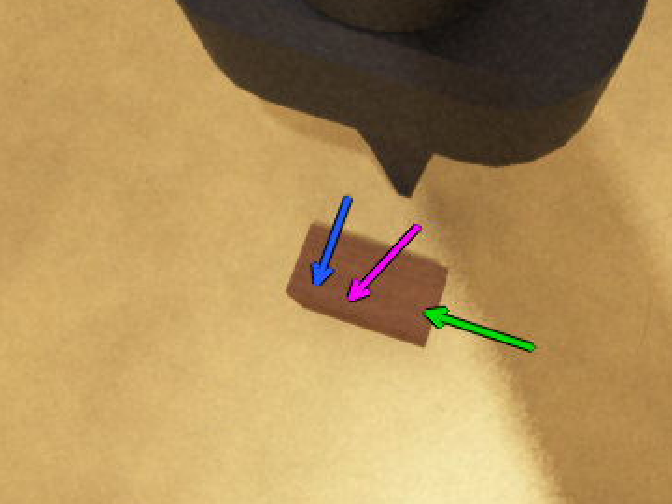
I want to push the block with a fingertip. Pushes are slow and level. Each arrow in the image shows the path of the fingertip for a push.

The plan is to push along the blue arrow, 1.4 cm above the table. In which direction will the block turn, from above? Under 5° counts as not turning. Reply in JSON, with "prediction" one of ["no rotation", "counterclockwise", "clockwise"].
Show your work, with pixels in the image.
The push goes from (347, 199) to (317, 281).
In the image, it goes mostly down.
The center of mass is at (370, 289).
The push's line passes left of the center of mass.
Pushing down, left of the center of mass, turns it counterclockwise.
Answer: {"prediction": "counterclockwise"}
